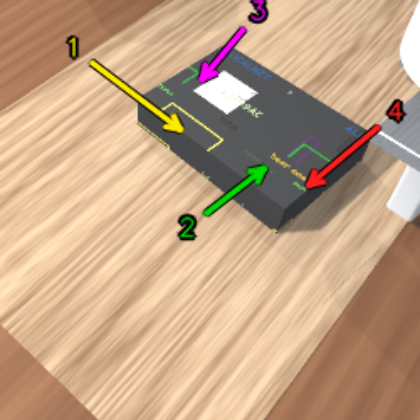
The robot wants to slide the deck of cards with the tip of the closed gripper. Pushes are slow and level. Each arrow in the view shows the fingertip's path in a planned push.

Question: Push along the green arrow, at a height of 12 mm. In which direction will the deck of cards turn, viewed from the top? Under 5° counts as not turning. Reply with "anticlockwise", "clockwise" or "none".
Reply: anticlockwise

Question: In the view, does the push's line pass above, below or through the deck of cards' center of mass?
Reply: Below it

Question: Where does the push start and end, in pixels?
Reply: From (206, 213) to (264, 168)
